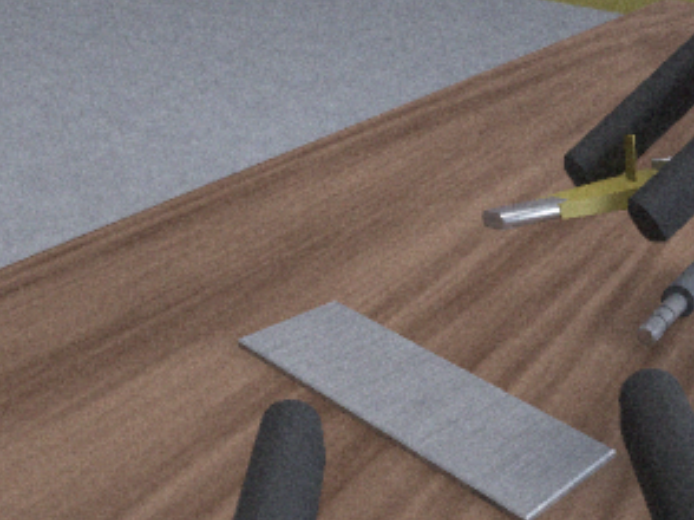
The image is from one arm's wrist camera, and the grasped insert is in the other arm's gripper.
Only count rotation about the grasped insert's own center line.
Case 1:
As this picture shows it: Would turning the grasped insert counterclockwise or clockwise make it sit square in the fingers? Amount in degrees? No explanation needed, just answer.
19.1 degrees clockwise
